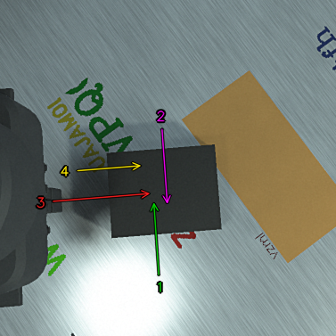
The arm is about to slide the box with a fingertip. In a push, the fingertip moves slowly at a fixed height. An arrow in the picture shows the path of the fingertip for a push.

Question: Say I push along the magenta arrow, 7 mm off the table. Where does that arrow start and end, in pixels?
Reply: From [162, 129] to [167, 202]

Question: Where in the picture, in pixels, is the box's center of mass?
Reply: [165, 191]

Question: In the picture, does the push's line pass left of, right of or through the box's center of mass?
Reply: Through it

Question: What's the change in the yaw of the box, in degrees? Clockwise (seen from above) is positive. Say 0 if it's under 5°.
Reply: 0
